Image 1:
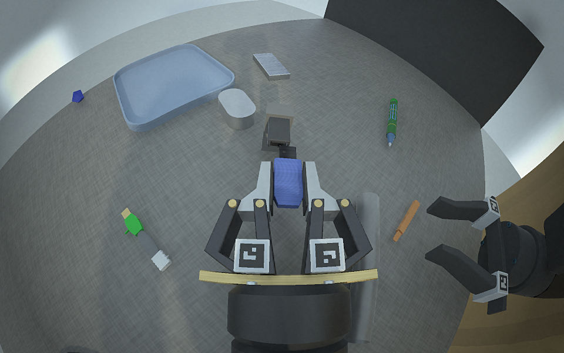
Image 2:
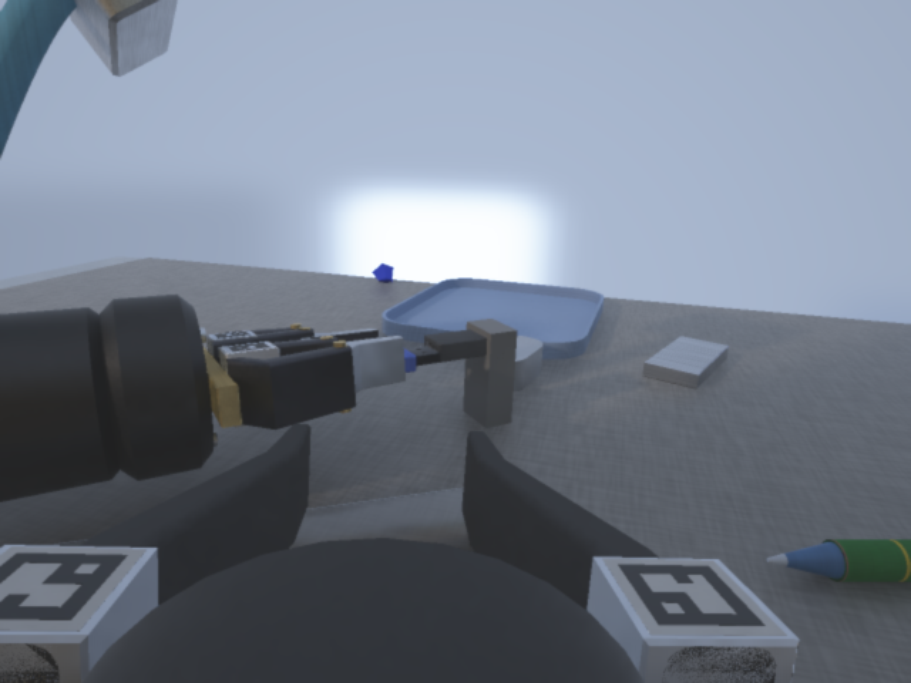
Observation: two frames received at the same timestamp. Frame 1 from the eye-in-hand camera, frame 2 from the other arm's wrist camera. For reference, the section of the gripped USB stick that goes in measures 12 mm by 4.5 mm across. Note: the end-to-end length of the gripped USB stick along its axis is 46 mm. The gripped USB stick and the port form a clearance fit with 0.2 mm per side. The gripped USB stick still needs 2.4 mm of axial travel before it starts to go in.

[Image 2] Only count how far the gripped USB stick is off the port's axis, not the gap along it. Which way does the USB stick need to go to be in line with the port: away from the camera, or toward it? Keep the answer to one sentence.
It needs to go away from the camera.
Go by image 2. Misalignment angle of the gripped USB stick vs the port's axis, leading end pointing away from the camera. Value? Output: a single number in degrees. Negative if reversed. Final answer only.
0
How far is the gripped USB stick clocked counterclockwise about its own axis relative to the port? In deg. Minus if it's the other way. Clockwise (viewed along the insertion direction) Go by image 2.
+2
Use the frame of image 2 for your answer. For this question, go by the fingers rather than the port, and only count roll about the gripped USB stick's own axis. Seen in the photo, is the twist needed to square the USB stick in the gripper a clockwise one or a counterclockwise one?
It's a counterclockwise twist.
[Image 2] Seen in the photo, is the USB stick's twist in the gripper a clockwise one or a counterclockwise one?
It's a clockwise twist.
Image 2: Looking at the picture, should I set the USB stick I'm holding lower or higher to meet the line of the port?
higher
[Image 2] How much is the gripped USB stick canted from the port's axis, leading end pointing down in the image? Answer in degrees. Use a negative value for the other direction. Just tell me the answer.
0
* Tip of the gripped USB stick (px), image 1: (287, 147)
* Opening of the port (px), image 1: (278, 144)
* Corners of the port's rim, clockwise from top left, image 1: (270, 141), (287, 143), (286, 147), (269, 145)
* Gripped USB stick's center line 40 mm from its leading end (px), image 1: (288, 198)
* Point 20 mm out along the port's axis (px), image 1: (278, 167)
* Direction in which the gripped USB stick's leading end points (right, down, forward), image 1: [0.00, -0.85, 0.53]
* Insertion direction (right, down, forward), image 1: [0.00, -0.85, 0.53]
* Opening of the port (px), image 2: (431, 348)
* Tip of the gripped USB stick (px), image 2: (433, 354)
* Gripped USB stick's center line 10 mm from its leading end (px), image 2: (412, 357)
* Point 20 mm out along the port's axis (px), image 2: (389, 354)
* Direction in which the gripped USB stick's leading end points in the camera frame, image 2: [0.88, -0.12, 0.47]
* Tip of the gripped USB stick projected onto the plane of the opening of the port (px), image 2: (437, 353)
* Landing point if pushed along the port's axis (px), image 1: (287, 145)
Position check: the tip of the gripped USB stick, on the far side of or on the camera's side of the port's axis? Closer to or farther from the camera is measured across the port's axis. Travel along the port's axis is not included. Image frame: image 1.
Far side
